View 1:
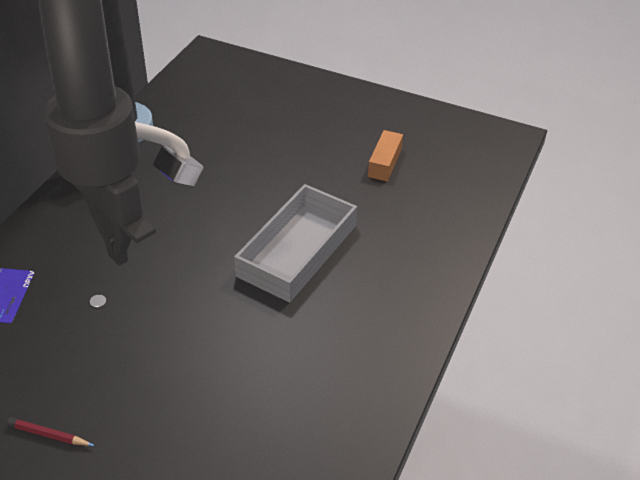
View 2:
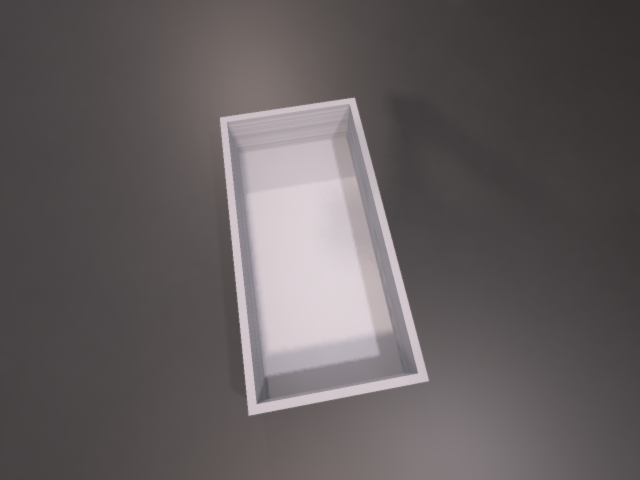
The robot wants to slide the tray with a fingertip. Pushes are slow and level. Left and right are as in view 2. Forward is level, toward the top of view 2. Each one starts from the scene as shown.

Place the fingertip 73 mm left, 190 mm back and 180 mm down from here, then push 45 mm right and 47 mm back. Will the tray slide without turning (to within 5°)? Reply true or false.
false

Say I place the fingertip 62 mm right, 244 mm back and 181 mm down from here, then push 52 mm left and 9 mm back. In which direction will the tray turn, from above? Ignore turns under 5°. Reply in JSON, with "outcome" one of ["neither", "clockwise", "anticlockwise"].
{"outcome": "anticlockwise"}

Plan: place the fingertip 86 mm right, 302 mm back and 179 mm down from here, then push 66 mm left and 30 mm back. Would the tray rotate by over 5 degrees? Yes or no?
Yes

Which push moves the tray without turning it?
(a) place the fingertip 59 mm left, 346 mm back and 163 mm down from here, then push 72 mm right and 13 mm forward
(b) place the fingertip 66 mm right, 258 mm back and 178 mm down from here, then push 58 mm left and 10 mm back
(b)

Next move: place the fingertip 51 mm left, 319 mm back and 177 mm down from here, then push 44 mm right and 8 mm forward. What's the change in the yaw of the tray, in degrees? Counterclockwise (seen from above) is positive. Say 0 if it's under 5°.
20

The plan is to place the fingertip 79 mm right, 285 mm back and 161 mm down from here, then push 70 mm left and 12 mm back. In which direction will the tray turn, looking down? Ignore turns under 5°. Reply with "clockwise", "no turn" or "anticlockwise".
clockwise

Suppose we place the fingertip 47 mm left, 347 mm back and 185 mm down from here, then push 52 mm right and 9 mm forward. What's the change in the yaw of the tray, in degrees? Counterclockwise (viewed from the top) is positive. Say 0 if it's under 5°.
23

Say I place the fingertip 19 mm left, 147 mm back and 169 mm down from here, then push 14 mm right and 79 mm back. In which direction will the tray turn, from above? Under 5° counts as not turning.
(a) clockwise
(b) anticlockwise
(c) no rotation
c

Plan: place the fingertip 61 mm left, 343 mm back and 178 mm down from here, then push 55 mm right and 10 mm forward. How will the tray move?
It slides, and turns counterclockwise by about 20° (seen from above).
